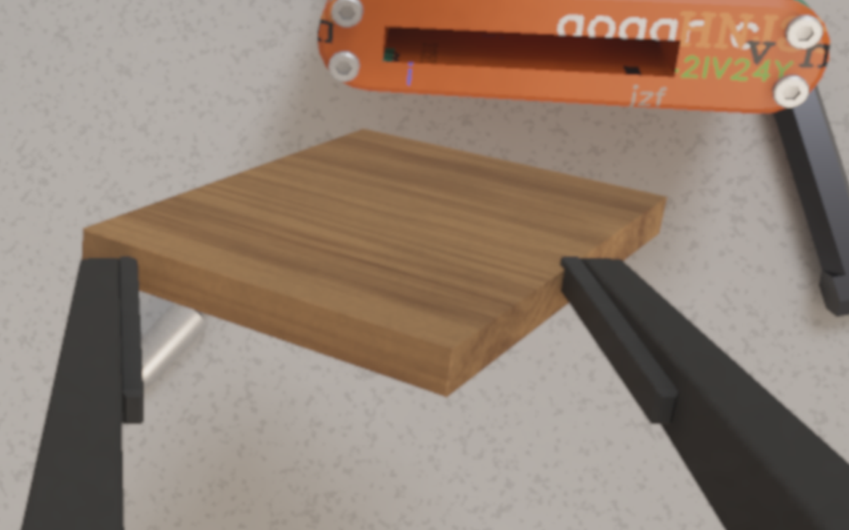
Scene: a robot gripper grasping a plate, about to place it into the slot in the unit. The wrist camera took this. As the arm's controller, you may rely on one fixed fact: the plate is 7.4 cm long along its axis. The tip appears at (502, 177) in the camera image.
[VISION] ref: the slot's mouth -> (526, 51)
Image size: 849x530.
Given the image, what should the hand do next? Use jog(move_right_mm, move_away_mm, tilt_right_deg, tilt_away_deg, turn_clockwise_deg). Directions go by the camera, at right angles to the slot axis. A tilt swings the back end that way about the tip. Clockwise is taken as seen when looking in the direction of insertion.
jog(6.0, -8.5, 22, 13, -1)
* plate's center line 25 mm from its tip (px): (433, 211)
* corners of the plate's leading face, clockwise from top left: (364, 128), (667, 196), (660, 233), (359, 160)
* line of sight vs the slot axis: 17°
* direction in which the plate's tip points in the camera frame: [0.62, -0.23, 0.74]
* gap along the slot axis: 37.1 mm
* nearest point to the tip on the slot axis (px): (537, 122)
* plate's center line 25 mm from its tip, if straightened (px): (506, 244)
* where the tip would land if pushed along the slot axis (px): (497, 100)
